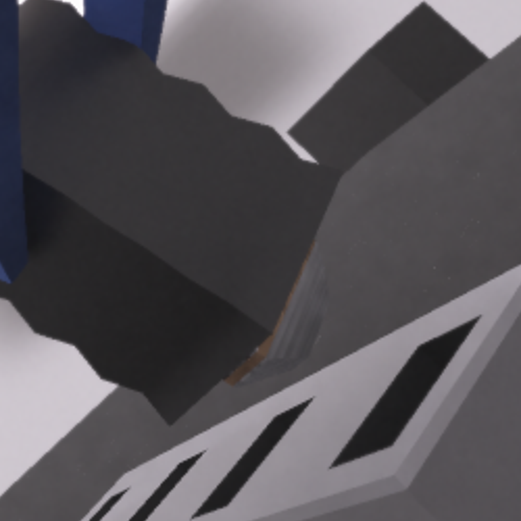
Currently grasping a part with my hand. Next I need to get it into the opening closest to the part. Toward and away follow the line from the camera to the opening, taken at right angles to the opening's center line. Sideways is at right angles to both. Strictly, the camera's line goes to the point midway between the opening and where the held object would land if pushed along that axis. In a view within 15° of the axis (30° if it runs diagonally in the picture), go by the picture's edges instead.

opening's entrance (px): [406, 390]
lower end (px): [311, 334]
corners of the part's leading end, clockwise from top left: [314, 314], [330, 300], [308, 356], [291, 370]
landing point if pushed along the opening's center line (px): [374, 399]

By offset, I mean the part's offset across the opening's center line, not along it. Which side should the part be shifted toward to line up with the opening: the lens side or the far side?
the lens side

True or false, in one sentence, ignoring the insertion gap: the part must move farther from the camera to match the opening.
False, it must not move farther from the camera.

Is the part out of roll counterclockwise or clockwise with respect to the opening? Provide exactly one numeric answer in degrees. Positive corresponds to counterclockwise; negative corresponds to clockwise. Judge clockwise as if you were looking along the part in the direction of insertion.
4.2

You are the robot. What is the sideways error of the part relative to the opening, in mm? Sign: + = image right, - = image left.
-4.5 mm

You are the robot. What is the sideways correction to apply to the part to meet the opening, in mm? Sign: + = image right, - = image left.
+4.5 mm

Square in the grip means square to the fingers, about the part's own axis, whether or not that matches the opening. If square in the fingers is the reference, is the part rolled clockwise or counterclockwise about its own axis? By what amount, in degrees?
counterclockwise, 4.2 degrees
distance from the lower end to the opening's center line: 0.0087 m
